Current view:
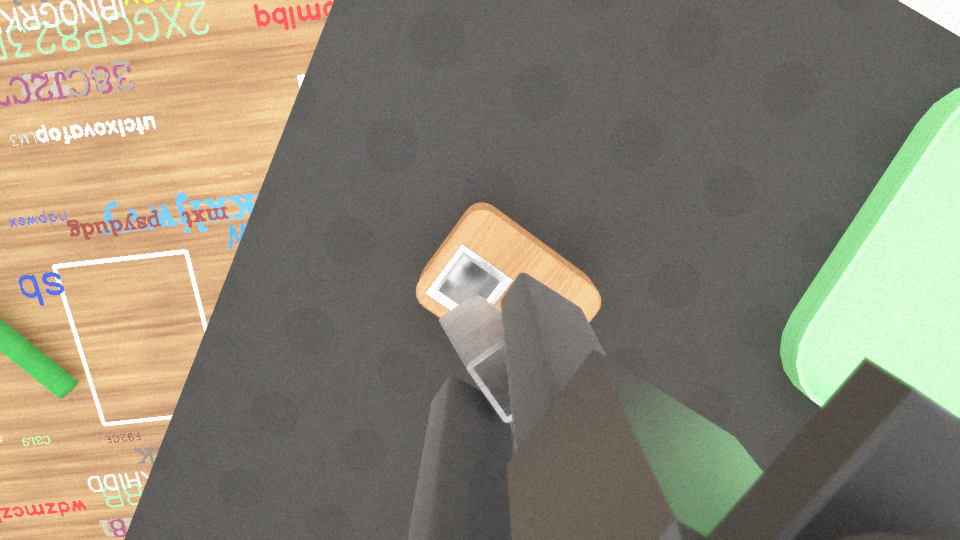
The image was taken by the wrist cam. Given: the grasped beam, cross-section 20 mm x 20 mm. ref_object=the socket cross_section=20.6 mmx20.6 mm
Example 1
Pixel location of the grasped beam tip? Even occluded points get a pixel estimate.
[470, 325]
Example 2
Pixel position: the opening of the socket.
[469, 287]
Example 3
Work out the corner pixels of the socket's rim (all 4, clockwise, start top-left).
[464, 256], [500, 282], [474, 317], [437, 292]
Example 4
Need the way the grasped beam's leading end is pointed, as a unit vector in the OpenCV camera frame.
[-0.15, -0.07, 0.99]
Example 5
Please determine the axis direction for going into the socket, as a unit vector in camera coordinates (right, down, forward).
[0.00, -0.26, 0.97]
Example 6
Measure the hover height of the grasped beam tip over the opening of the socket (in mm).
23.7 mm
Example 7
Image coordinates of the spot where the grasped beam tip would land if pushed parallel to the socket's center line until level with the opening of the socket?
[471, 307]
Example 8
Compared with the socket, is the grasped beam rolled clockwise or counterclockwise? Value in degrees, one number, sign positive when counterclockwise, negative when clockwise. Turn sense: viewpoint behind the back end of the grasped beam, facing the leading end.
-20.1
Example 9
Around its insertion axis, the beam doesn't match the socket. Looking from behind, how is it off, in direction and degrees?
Clockwise by 20.1°
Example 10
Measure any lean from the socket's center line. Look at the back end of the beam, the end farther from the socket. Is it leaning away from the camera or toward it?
Toward it
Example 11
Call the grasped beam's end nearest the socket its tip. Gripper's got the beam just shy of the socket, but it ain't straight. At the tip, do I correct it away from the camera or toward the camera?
Toward
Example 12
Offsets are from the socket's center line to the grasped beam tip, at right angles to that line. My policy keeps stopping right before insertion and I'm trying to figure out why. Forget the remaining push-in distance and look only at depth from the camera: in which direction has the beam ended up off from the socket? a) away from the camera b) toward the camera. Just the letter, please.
a
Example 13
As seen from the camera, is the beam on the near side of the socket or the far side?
far
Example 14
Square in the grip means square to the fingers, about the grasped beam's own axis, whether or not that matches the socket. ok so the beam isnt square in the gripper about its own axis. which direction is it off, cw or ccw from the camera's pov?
cw
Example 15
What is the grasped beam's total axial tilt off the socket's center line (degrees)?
14.4°
